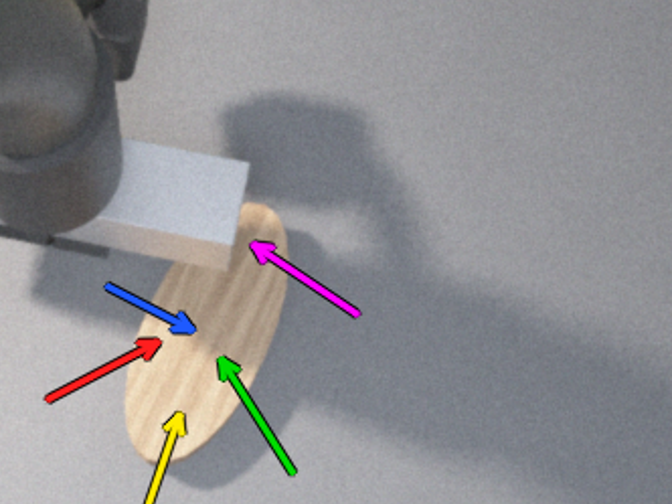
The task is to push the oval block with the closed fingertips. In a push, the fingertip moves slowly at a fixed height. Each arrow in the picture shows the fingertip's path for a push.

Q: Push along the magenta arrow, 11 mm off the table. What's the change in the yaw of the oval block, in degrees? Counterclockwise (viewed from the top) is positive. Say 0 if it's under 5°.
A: 23

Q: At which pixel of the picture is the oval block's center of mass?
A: (206, 336)

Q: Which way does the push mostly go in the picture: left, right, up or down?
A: left

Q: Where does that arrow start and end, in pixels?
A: From (356, 313) to (254, 245)
